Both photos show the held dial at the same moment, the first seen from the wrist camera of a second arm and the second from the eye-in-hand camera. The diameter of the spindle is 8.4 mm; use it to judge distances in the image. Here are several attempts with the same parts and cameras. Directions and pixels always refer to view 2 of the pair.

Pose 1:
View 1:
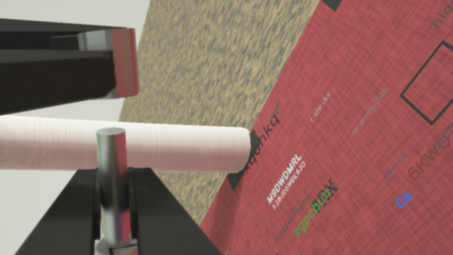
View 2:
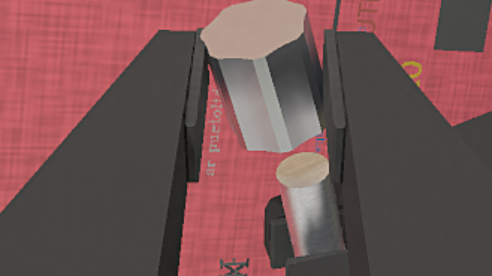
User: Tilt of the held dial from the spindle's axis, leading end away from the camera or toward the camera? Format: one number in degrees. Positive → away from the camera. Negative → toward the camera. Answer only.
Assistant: 2

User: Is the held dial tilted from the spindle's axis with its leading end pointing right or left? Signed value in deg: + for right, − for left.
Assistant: 3
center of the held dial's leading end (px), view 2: [281, 119]
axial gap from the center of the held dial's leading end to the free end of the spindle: 9.4 mm

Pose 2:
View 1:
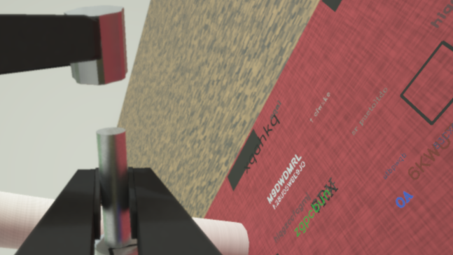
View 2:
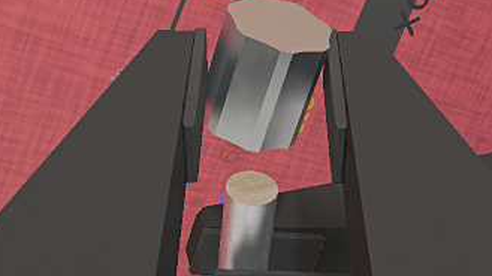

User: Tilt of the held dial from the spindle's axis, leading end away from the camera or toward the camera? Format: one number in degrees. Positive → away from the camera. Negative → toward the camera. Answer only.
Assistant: -2

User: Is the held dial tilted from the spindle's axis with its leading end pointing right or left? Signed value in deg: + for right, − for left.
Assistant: -10
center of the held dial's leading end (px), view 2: [248, 120]
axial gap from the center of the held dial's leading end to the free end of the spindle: 14.8 mm

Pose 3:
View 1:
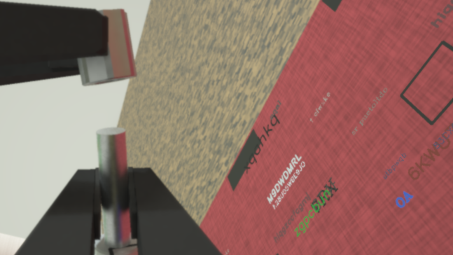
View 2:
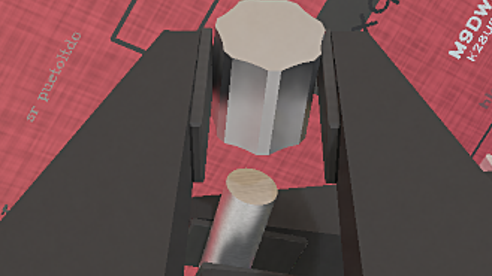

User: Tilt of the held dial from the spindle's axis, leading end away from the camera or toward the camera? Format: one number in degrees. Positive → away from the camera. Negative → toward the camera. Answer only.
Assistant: 11

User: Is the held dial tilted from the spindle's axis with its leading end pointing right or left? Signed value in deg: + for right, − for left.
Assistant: 7
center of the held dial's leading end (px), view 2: [259, 117]
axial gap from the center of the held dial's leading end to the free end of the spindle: 13.4 mm

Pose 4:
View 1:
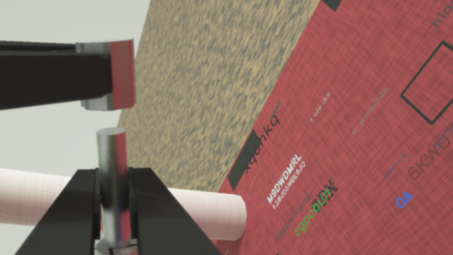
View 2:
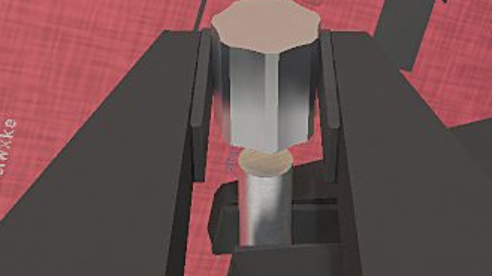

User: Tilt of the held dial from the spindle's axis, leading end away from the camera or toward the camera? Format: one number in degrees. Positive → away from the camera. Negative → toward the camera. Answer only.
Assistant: 0

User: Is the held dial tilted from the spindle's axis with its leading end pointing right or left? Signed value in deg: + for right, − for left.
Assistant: 0
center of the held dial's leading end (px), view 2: [266, 122]
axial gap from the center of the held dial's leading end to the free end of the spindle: 7.2 mm

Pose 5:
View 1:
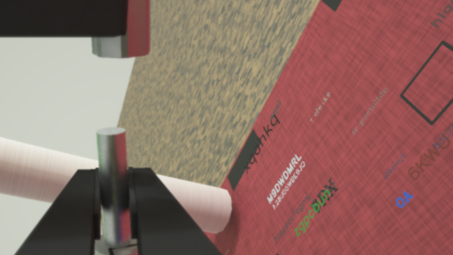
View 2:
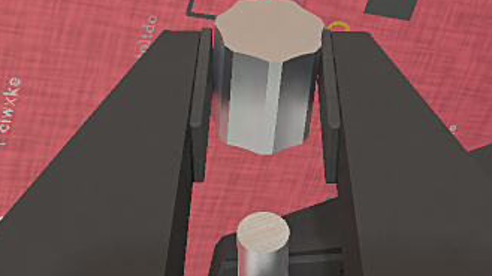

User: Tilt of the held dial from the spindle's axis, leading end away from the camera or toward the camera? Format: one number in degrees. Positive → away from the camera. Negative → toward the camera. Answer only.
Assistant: -2

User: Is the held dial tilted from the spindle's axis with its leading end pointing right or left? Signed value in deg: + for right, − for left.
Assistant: -4
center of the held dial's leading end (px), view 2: [261, 120]
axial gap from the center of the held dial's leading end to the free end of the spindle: 20.7 mm
